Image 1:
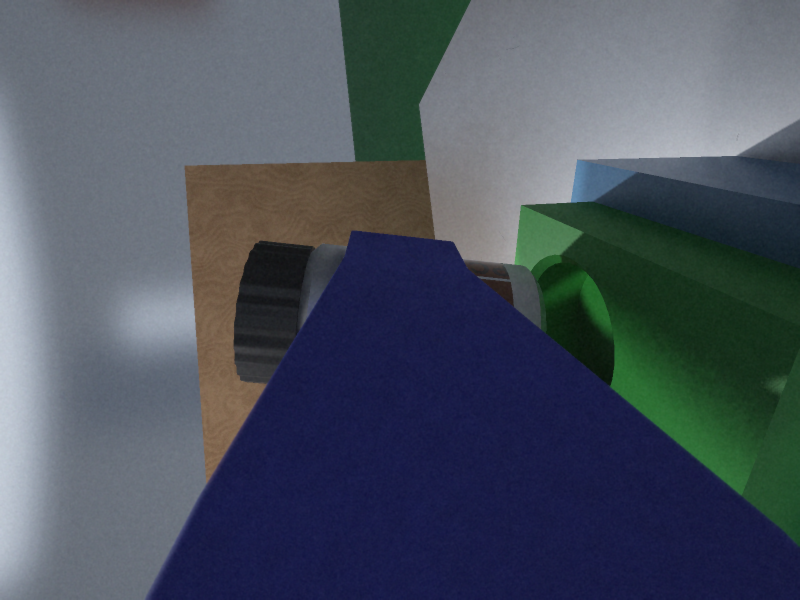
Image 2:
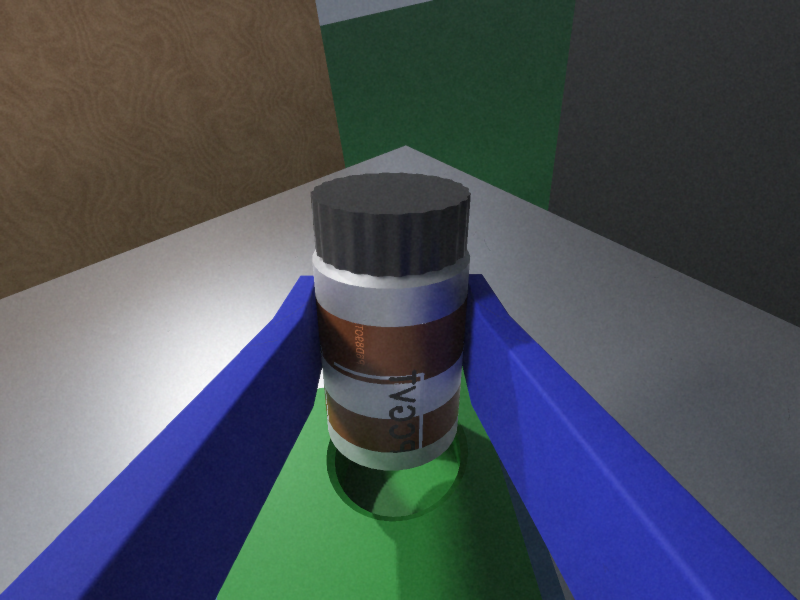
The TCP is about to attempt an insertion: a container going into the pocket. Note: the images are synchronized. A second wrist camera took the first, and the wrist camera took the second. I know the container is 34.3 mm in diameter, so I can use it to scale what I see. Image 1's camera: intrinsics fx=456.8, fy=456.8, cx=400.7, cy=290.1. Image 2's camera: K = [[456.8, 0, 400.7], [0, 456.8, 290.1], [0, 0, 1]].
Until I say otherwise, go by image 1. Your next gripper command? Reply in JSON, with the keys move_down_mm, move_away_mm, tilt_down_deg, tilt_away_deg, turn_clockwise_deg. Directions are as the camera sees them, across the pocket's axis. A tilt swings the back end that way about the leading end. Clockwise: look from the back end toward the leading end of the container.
{"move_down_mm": 0.9, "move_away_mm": -1.2, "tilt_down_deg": 12, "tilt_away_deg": -7, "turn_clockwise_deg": 0}
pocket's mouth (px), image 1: [559, 335]
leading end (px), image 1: [521, 336]
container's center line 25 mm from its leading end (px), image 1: [419, 326]
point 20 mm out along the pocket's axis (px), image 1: [483, 344]
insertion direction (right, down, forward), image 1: [0.97, -0.09, 0.23]
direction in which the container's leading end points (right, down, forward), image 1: [0.99, 0.10, 0.08]
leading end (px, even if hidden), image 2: [392, 424]
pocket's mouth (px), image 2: [396, 448]
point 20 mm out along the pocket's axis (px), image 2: [388, 405]
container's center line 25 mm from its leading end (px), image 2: [392, 346]
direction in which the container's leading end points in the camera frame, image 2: [0.00, 0.89, 0.45]
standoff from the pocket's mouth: 9.5 mm
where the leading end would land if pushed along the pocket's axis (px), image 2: [396, 443]
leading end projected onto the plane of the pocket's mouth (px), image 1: [555, 332]
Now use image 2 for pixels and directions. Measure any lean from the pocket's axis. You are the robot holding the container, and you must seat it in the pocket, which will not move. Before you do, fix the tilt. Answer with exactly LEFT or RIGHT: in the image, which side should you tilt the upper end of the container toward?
LEFT
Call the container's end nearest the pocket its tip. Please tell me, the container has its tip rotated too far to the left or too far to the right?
Too far to the left.
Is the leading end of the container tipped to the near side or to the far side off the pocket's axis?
near side
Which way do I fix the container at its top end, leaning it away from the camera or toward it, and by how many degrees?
Toward the camera, 12°
